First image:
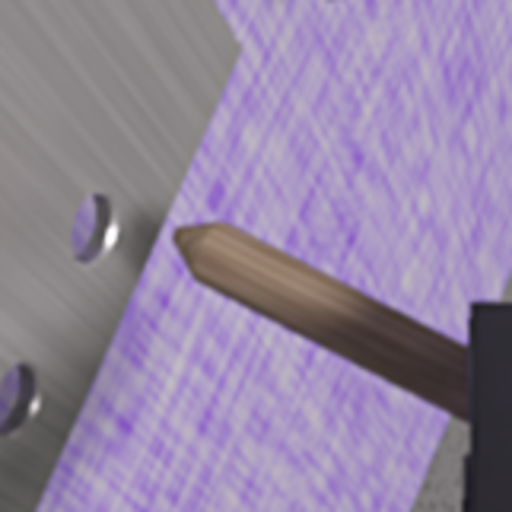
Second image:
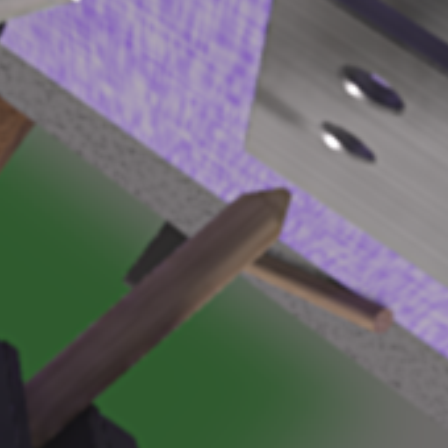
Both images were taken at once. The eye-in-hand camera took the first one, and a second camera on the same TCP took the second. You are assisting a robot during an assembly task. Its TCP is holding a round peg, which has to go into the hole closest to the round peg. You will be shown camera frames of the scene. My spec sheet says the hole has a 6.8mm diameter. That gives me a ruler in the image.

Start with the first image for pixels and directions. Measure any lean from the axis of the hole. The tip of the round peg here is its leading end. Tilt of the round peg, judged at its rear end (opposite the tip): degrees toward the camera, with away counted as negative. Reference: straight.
-8.2°

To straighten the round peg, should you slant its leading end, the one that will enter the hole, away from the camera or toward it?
away

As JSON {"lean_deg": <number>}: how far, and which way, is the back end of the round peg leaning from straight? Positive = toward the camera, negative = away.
{"lean_deg": -8.2}

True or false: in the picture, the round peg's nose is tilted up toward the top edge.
True

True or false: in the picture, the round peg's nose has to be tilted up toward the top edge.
False

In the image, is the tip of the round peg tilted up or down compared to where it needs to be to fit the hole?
up

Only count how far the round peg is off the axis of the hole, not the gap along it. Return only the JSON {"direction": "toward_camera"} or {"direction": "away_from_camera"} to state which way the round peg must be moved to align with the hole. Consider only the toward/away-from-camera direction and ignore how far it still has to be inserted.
{"direction": "toward_camera"}

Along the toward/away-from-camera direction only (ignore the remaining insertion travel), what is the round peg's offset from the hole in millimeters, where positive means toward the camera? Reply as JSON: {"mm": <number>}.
{"mm": -2.7}

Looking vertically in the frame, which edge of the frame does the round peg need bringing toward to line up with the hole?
The bottom edge

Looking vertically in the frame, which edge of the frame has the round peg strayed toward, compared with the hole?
The top edge

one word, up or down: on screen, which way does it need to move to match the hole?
down
